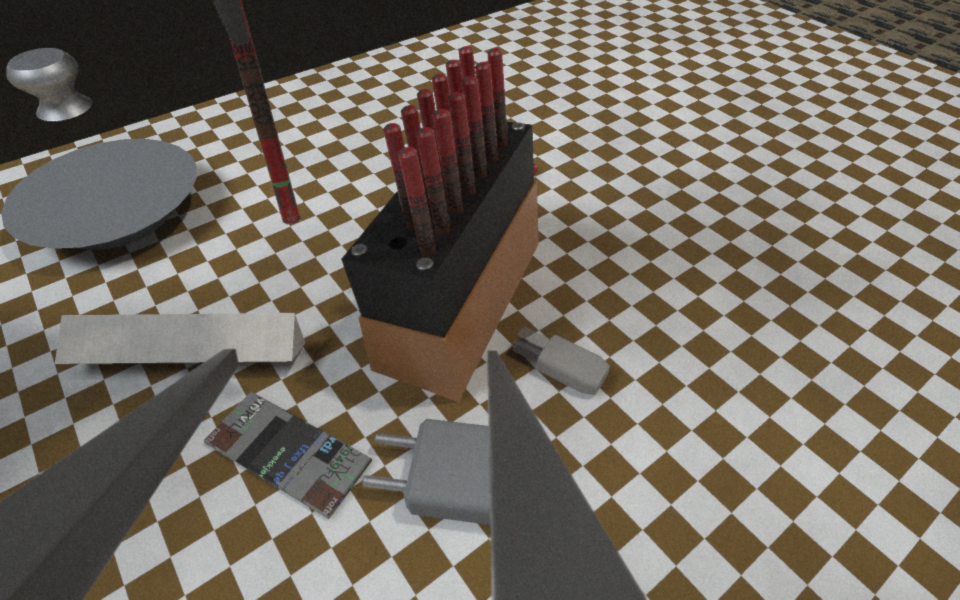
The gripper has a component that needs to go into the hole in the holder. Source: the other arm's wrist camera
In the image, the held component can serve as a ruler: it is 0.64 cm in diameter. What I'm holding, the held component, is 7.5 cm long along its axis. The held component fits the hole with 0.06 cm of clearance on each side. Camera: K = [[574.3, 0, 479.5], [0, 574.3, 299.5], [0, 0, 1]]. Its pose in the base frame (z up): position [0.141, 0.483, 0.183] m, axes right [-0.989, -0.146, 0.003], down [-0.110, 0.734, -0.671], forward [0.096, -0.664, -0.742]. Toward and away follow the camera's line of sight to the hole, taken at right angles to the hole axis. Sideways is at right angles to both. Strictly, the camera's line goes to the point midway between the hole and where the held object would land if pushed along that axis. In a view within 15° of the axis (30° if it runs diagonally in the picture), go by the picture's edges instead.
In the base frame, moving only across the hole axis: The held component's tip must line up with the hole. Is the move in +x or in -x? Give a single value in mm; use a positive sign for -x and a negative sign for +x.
29.9
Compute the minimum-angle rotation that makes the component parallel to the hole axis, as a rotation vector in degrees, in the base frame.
[-20, -6, 2]
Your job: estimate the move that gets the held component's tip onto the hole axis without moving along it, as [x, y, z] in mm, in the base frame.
[-29.9, -16.8, 2.7]
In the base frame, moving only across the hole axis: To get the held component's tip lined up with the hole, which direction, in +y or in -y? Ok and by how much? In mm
16.8 mm -y
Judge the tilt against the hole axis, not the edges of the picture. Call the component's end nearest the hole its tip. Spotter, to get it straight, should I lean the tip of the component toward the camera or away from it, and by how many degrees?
Away from the camera, 20°
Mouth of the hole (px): (397, 243)
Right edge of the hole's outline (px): (406, 240)
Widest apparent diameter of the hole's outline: 19 px
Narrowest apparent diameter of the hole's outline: 12 px
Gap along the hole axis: 22.9 mm
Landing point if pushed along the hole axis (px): (312, 269)
